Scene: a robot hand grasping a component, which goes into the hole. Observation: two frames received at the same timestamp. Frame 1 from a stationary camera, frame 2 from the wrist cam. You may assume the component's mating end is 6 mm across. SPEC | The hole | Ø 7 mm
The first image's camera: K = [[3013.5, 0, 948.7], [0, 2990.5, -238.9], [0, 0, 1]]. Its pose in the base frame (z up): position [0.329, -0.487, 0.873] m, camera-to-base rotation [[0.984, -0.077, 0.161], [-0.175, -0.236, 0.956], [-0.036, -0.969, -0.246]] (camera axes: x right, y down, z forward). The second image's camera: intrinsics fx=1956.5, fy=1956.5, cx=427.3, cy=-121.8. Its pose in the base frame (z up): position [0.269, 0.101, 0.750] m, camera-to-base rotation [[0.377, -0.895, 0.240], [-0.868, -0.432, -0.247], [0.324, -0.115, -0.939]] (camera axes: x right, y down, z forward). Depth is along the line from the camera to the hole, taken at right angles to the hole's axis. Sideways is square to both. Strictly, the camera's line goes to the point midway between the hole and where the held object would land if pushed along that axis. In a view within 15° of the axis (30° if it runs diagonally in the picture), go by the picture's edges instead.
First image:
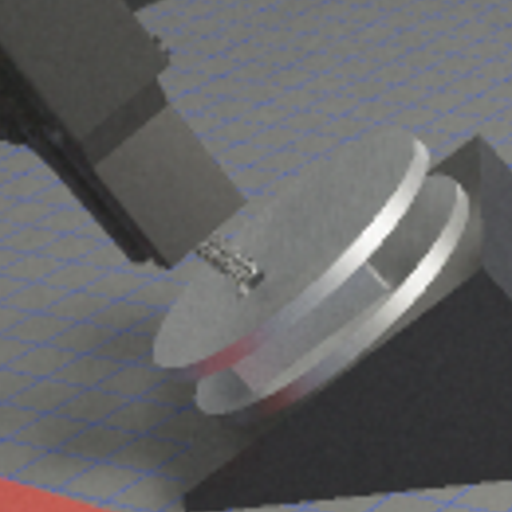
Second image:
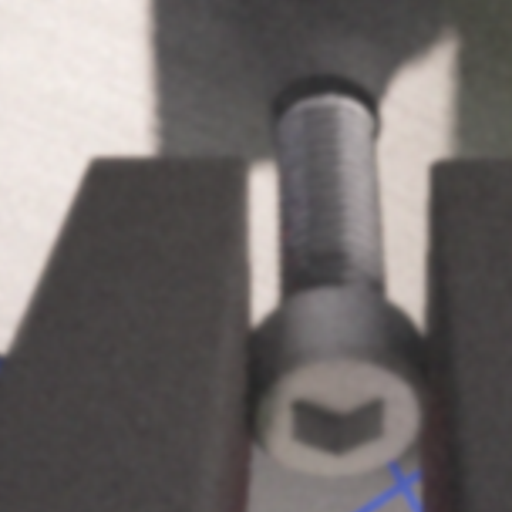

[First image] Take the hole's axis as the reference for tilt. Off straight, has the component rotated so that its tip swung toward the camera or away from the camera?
Away from the camera
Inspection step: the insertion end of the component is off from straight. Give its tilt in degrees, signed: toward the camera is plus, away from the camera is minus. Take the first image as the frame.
-2.9°
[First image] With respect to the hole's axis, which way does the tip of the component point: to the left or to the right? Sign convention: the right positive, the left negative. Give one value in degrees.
6.8
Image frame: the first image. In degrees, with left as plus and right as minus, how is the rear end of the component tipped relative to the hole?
+6.8°
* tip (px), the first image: (246, 275)
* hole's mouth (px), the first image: (250, 284)
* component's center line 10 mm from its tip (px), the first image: (208, 244)
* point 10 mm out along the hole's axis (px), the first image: (216, 248)
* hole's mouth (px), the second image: (324, 124)
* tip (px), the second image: (326, 133)
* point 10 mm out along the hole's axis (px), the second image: (324, 217)
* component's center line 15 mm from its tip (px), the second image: (333, 311)
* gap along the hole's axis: 2.0 mm
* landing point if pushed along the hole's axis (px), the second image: (326, 115)
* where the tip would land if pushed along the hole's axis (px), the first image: (253, 282)
